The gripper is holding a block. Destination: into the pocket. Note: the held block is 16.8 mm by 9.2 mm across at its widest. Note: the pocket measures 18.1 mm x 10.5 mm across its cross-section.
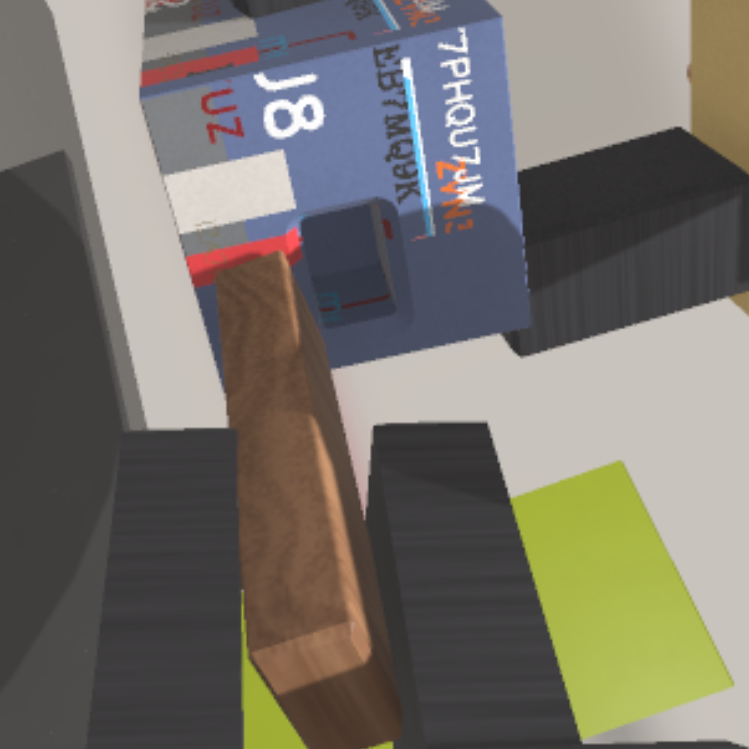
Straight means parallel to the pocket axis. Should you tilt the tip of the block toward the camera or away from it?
away

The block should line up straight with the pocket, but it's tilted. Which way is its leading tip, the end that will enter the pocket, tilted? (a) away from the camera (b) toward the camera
b

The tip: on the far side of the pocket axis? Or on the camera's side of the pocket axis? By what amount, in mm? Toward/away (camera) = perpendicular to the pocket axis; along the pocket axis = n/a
1.2 mm to the far side

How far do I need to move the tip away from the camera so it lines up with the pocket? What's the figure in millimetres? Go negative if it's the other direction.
-1.2

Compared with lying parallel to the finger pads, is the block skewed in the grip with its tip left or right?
Left

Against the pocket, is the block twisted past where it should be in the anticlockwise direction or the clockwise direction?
anticlockwise

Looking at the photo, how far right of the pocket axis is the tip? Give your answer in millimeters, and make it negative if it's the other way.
-11.2

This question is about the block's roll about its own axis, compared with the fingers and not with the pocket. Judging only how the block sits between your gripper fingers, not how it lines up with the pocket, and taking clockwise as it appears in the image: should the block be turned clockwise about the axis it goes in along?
Yes

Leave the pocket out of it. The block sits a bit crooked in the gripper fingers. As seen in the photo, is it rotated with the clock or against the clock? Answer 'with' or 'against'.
against

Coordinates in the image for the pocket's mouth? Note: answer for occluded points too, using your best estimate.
(352, 276)

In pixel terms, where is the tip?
(270, 306)

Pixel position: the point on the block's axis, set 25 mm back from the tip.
(294, 451)

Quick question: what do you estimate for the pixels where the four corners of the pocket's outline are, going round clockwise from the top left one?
(299, 227), (381, 209), (401, 322), (324, 339)

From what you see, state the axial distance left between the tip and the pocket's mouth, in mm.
0.8

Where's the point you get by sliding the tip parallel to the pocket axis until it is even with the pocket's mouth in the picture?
(269, 302)

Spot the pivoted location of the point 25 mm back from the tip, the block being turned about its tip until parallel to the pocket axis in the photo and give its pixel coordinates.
(292, 444)
